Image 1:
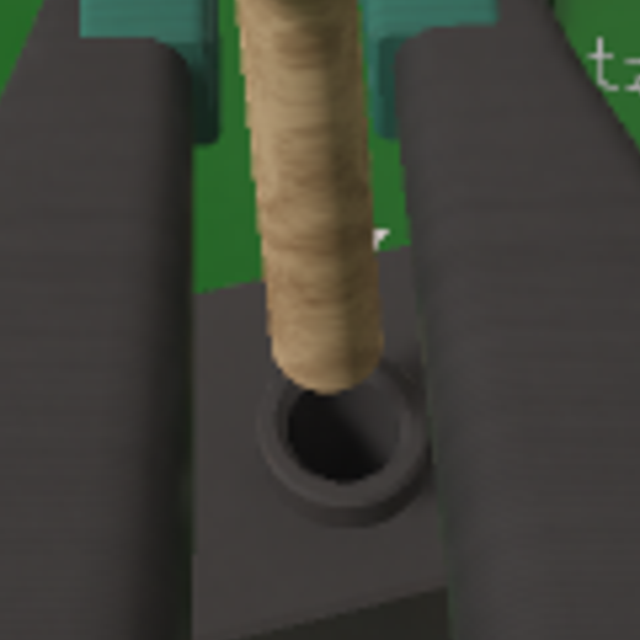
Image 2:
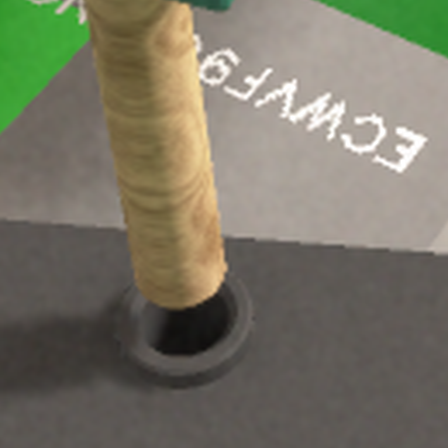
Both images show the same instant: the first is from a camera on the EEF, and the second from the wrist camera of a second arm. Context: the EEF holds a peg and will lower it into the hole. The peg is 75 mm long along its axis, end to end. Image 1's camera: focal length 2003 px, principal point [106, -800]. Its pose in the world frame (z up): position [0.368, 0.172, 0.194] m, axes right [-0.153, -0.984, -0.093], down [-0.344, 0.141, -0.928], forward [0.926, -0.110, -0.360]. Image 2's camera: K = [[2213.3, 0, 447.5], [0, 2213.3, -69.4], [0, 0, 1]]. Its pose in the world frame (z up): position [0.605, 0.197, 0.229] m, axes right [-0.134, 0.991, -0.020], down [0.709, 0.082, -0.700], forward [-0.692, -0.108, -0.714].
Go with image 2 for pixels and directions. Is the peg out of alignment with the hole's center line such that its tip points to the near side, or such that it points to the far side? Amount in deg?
0.2° to the far side
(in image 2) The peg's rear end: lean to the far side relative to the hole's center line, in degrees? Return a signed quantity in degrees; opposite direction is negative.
-0.2
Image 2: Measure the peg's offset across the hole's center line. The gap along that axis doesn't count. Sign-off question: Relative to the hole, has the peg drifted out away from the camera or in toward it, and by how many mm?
In toward the camera, 0.8 mm
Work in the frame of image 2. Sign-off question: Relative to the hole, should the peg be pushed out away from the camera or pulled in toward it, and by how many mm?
Out away from the camera, 0.8 mm
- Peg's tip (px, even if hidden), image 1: [327, 348]
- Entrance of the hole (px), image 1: [342, 420]
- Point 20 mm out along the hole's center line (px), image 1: [329, 236]
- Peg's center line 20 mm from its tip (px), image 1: [311, 160]
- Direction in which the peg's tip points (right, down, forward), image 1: [0.10, 0.93, 0.36]
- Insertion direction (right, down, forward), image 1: [0.09, 0.93, 0.36]
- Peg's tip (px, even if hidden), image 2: [180, 276]
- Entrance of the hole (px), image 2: [183, 314]
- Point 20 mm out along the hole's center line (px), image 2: [161, 192]
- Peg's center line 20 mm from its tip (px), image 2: [160, 148]
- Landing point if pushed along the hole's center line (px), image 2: [188, 319]
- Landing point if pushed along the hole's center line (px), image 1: [332, 415]
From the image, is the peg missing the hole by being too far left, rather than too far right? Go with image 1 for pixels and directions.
Yes
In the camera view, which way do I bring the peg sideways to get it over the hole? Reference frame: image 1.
To the right
